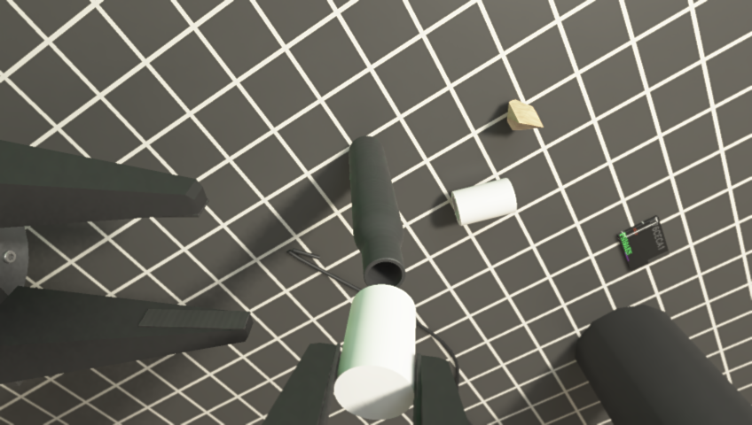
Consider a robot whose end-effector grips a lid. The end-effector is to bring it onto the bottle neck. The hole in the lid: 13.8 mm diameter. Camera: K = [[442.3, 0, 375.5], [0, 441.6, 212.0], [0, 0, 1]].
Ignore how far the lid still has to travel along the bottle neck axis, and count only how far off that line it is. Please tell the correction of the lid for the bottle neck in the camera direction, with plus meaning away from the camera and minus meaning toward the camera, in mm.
-4.0 mm

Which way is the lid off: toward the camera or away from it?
Away from the camera, 4.0 mm.
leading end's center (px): (383, 309)
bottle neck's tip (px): (384, 275)
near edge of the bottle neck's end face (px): (382, 258)
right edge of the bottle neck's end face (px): (405, 272)
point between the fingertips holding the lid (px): (377, 358)
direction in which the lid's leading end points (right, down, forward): [0.09, -0.48, 0.87]
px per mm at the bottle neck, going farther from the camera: 2.6
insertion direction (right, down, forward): [-0.07, -0.49, 0.87]
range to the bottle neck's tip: 13.7 cm

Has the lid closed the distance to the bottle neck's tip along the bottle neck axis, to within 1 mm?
no
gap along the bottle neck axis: 10.4 mm
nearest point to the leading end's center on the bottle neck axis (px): (388, 298)
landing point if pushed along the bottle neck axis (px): (380, 286)
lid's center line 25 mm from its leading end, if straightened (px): (392, 380)
